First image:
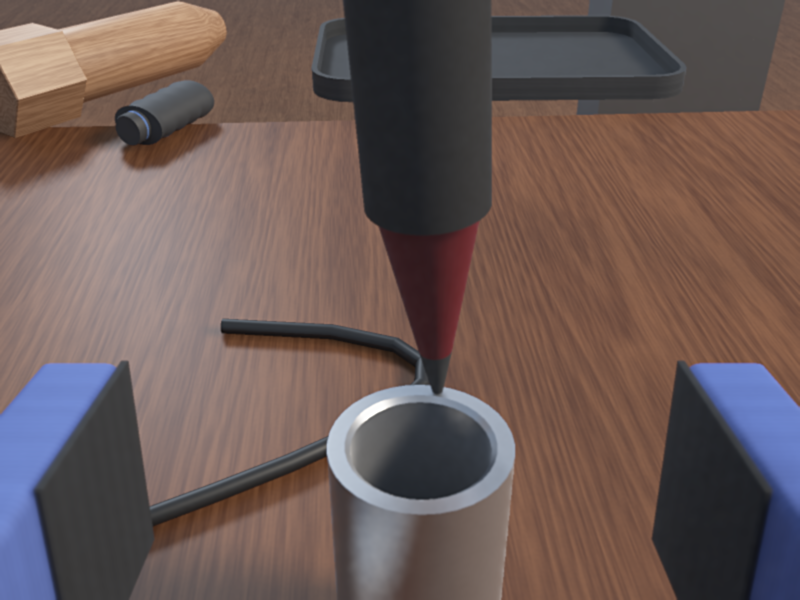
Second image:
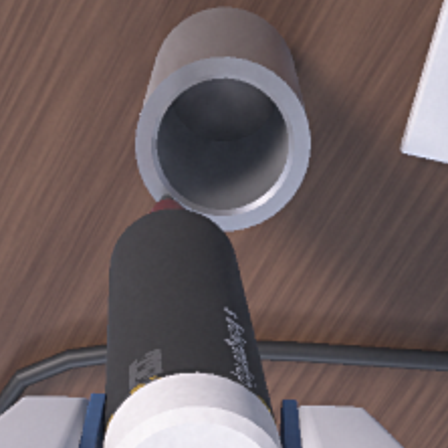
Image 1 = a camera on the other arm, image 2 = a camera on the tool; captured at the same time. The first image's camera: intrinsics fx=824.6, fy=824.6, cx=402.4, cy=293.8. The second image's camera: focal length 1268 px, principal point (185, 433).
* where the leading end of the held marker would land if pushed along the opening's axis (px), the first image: (437, 391)
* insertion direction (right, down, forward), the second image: [0.03, -0.45, 0.89]
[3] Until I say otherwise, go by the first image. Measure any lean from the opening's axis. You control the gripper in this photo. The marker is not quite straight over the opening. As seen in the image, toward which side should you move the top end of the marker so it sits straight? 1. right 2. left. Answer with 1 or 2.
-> 1
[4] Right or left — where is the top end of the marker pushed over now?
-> It is pushed over to the left.
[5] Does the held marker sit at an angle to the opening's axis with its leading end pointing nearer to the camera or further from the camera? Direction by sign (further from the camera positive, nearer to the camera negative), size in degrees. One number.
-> +2.3
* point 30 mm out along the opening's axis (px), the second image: (221, 206)
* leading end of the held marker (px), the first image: (437, 390)
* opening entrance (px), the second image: (222, 146)
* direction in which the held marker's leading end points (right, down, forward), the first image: [0.06, 0.83, 0.56]
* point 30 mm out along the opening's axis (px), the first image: (423, 251)
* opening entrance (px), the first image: (420, 443)
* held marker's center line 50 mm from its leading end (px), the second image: (179, 325)
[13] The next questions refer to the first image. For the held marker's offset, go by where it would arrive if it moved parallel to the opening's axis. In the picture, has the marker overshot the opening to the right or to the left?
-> It has overshot to the right.
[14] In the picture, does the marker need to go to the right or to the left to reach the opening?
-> It needs to go to the left.
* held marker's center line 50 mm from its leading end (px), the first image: (420, 58)
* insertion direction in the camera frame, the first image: [0.00, 0.85, 0.53]
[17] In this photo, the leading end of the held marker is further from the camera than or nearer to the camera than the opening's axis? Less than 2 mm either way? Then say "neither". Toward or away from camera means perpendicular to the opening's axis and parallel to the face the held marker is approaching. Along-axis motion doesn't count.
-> further
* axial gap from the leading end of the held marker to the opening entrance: 0.2 mm
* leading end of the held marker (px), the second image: (166, 199)
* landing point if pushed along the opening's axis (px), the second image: (166, 199)
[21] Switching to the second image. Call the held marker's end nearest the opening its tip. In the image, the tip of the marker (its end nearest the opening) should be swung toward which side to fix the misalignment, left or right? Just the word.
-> right
